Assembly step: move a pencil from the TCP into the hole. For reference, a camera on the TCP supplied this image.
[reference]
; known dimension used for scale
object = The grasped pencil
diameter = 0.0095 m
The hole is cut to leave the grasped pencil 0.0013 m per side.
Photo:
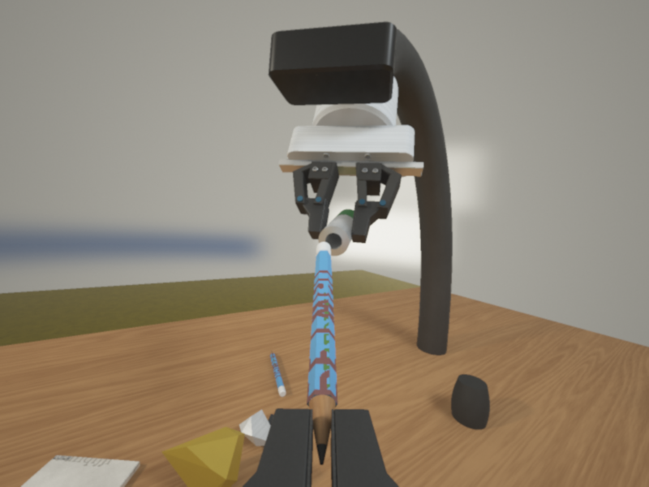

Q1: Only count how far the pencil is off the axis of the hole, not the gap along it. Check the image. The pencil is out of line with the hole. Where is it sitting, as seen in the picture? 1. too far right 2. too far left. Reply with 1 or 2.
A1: 2
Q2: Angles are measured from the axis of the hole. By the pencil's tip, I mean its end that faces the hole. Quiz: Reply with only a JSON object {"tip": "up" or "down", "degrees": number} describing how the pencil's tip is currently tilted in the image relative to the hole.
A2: {"tip": "up", "degrees": 7}
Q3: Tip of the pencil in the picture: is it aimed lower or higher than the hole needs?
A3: higher
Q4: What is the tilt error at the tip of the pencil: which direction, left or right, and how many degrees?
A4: Left, 13°
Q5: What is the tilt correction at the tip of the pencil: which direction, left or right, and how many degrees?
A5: Right, 13°
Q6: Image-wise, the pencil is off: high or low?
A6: Low
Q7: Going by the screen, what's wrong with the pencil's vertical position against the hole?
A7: It's low
